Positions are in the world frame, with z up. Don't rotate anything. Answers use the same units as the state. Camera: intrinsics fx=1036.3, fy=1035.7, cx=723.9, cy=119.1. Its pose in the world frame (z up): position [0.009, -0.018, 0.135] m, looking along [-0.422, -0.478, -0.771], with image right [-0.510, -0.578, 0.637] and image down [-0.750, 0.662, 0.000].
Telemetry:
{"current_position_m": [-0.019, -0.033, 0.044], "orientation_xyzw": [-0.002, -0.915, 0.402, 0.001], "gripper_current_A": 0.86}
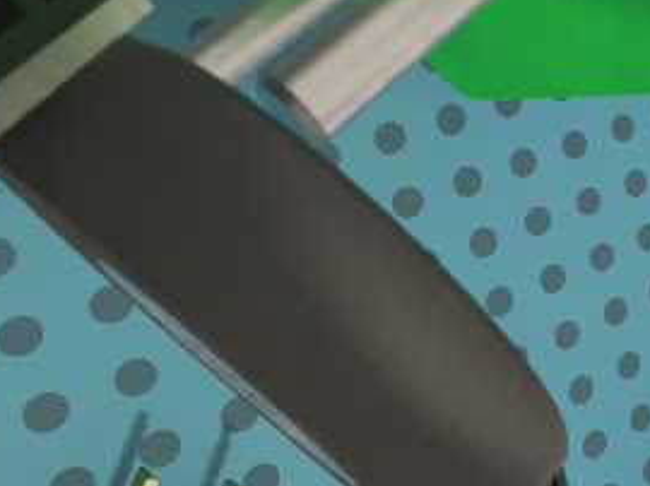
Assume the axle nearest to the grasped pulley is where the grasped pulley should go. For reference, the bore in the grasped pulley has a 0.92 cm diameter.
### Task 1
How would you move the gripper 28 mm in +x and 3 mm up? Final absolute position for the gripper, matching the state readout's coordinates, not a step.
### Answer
[0.009, -0.033, 0.047]
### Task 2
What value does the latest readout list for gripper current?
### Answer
0.86 A
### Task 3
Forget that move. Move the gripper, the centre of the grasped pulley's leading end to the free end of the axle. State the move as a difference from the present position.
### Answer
[0.011, -0.005, -0.006]
